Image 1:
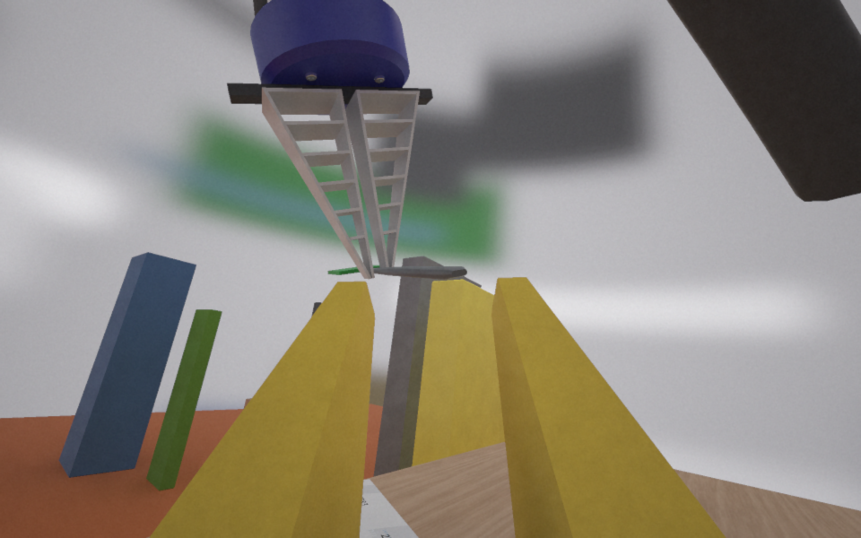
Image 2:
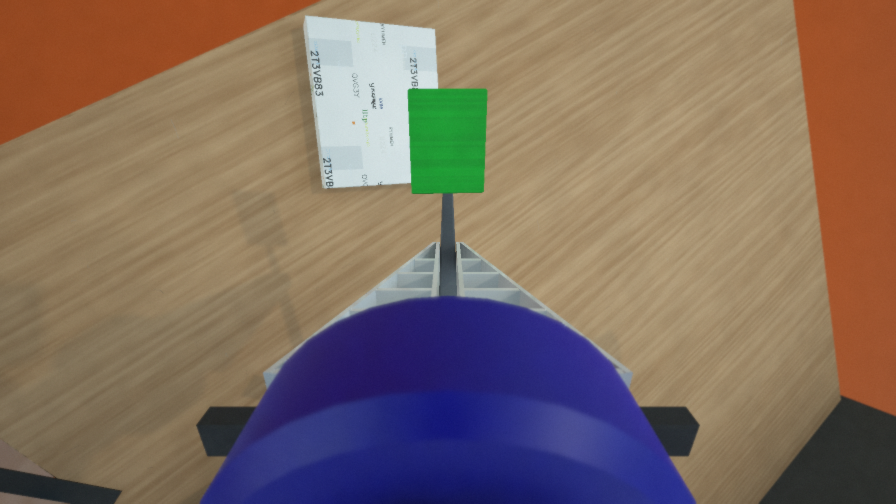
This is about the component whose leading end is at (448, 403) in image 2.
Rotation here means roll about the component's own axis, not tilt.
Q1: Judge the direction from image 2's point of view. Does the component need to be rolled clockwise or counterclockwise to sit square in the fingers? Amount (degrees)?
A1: Clockwise, 4°
